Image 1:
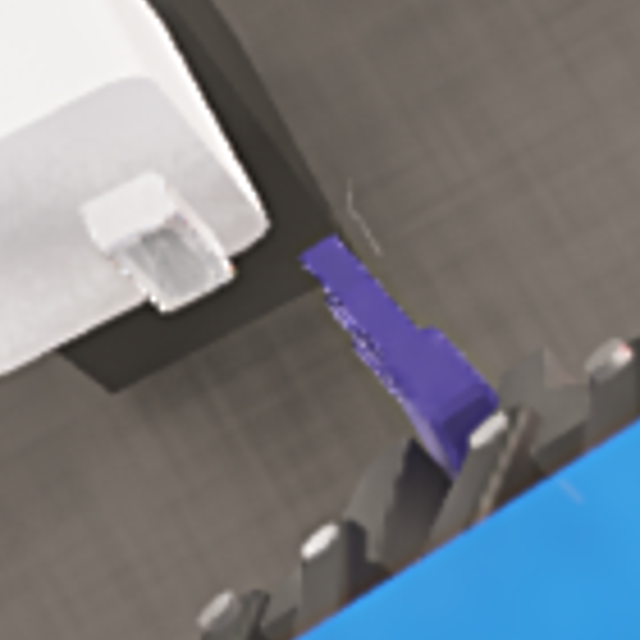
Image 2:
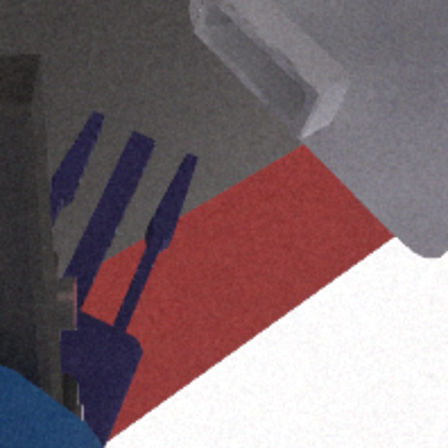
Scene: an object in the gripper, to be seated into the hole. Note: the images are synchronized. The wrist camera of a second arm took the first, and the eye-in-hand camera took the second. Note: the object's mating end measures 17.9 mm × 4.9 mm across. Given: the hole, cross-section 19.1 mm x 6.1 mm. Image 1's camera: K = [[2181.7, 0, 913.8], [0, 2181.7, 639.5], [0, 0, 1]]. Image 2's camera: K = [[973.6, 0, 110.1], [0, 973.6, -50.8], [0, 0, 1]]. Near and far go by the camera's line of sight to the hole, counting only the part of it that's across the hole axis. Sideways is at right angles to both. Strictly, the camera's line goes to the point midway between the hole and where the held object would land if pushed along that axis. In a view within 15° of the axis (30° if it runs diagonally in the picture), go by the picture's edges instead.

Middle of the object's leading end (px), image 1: [345, 294]
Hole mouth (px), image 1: [172, 265]
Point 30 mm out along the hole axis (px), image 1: [286, 479]
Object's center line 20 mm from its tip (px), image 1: [416, 375]
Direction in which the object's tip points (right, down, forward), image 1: [-0.56, -0.56, 0.60]
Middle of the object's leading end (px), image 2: [142, 142]
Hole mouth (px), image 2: [251, 60]
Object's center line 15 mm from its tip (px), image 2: [100, 231]
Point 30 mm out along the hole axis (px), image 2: [72, 147]
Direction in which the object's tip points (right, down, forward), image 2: [0.39, -0.67, 0.63]
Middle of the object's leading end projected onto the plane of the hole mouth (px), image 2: [201, 112]
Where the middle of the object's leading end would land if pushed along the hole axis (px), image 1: [303, 216]
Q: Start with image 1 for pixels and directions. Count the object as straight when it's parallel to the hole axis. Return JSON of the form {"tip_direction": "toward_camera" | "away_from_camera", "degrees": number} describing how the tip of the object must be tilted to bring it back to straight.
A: {"tip_direction": "toward_camera", "degrees": 32}
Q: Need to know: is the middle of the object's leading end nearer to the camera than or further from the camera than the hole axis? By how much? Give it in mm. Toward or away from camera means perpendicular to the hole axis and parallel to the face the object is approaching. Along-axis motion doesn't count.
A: 3.2 mm further
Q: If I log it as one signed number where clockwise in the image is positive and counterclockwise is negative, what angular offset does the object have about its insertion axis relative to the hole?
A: 4°
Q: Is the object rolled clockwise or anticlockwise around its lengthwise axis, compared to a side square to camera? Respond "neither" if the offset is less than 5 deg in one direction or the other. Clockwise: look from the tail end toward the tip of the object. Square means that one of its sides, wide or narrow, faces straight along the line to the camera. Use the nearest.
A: Clockwise
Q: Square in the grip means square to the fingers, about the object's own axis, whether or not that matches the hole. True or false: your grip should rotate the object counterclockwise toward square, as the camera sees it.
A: True
